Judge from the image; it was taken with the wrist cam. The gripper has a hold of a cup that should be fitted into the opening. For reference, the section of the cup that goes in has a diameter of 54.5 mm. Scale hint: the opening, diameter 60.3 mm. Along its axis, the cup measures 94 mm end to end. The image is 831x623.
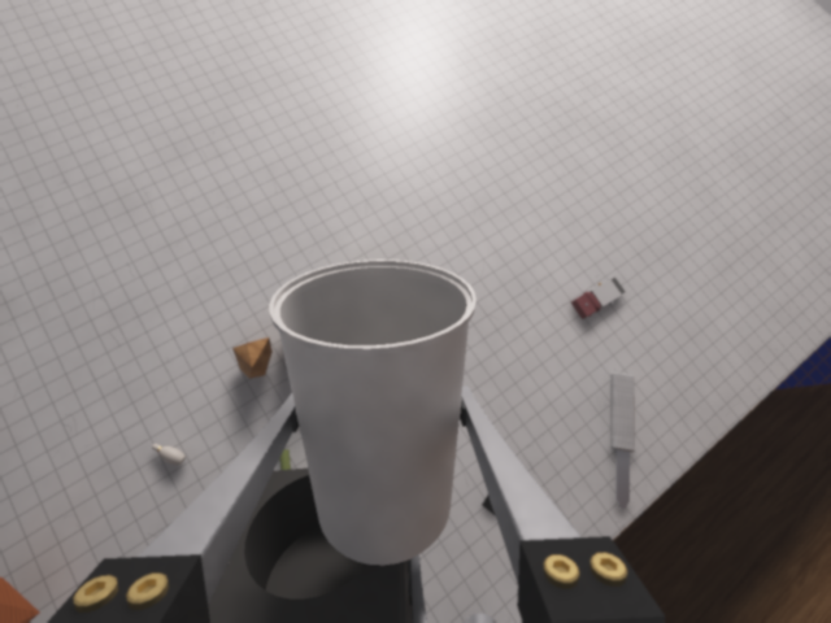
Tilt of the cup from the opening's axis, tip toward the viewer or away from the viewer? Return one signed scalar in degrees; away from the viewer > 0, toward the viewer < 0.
3
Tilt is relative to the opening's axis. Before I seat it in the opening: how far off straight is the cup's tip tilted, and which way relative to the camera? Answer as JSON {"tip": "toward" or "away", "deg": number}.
{"tip": "away", "deg": 3}
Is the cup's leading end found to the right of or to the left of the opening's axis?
right
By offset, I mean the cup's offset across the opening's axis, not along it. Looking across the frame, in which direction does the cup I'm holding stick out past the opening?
To the right.
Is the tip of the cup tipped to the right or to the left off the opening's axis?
left
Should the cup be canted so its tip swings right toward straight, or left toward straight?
Right
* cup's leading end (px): (385, 498)
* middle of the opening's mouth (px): (317, 524)
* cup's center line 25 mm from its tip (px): (383, 455)
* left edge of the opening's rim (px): (244, 546)
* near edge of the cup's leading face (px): (402, 561)
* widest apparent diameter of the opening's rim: 153 px
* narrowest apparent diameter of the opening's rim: 115 px
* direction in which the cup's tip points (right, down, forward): [0.00, 0.89, 0.46]
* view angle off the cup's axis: 38°
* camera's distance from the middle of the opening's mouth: 20.2 cm
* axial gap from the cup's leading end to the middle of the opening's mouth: 13.9 mm
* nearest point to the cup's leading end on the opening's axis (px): (312, 502)
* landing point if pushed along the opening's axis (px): (388, 521)
